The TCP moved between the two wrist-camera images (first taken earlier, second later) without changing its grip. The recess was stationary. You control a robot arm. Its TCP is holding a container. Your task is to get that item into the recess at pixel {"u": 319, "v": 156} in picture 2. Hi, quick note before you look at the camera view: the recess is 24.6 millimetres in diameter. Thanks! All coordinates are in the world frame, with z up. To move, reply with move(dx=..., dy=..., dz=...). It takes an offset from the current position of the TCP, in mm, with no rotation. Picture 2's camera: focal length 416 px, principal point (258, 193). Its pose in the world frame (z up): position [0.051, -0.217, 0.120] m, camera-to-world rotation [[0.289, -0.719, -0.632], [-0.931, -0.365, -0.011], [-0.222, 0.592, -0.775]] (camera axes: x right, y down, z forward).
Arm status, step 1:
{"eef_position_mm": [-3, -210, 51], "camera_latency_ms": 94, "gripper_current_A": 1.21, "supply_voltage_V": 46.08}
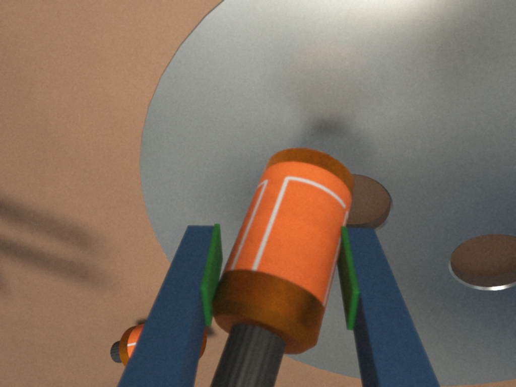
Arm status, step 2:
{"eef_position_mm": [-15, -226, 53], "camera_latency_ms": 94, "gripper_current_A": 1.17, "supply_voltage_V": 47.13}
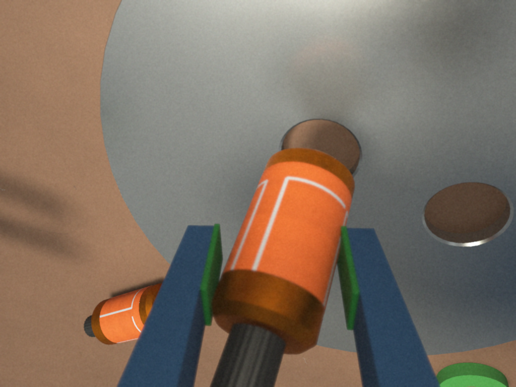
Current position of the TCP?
[-15, -226, 53]
